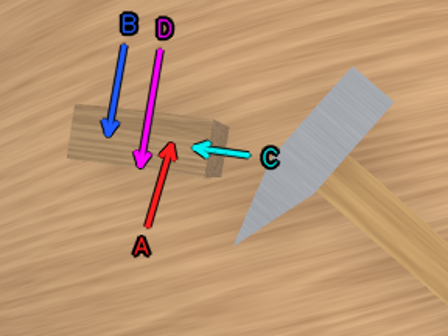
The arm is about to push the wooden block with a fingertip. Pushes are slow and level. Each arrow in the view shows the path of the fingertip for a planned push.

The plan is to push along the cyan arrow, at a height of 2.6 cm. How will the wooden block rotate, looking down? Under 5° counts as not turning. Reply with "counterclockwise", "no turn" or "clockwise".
no turn
